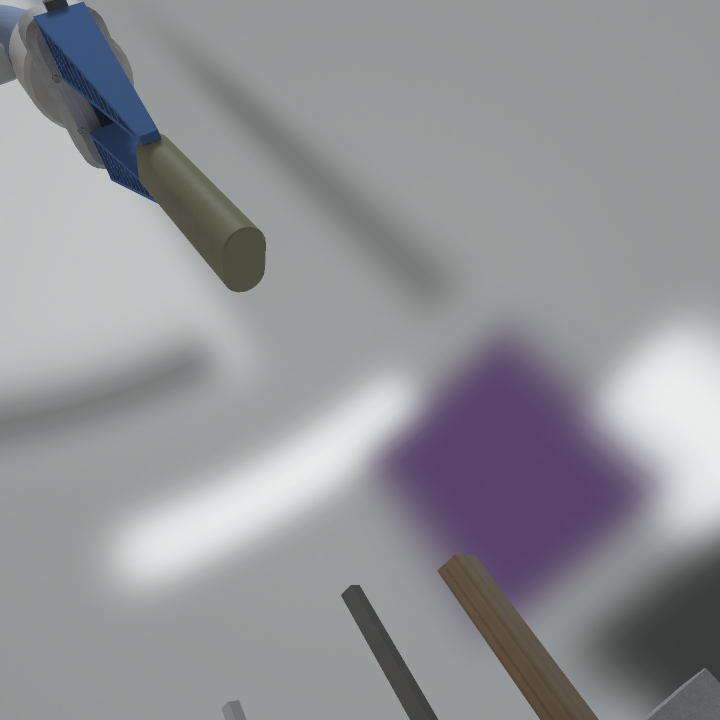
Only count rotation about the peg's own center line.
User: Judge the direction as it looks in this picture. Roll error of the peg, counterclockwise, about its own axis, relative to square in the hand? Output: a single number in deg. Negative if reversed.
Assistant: -16.1
